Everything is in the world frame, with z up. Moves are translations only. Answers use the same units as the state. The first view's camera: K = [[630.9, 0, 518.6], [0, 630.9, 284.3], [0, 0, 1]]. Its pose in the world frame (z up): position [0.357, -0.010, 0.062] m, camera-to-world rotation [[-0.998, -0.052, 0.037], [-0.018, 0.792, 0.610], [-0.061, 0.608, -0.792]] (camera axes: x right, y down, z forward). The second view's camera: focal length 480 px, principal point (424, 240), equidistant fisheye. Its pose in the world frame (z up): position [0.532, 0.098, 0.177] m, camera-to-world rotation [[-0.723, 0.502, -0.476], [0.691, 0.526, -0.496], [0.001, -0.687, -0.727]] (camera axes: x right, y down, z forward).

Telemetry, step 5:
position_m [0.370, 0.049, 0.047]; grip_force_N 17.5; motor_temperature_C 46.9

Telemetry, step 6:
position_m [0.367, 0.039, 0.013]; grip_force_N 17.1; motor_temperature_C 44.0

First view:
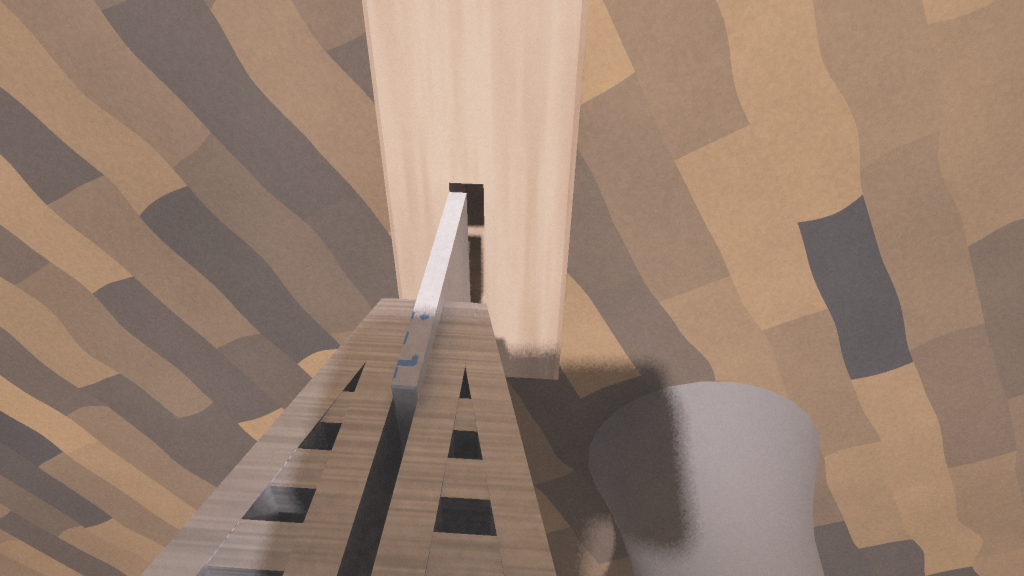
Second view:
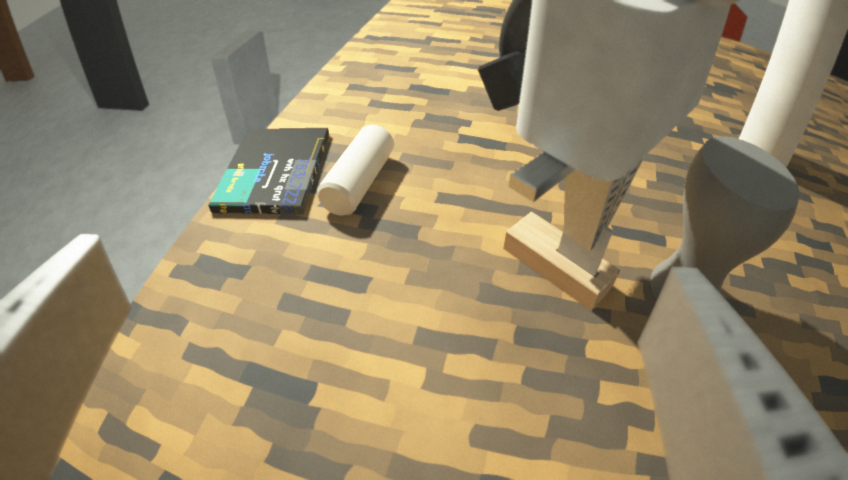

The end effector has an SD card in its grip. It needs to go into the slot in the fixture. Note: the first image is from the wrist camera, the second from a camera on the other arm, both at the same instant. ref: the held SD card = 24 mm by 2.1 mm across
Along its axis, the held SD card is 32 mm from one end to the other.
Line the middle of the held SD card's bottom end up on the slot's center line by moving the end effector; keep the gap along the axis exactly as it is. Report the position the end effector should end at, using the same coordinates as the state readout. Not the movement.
[0.366, 0.039, 0.013]
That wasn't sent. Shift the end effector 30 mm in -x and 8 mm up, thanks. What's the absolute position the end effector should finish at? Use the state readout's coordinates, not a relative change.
[0.337, 0.039, 0.021]
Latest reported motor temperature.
44.0 C
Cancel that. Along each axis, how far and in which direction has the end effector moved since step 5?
[-0.003, -0.010, -0.034]
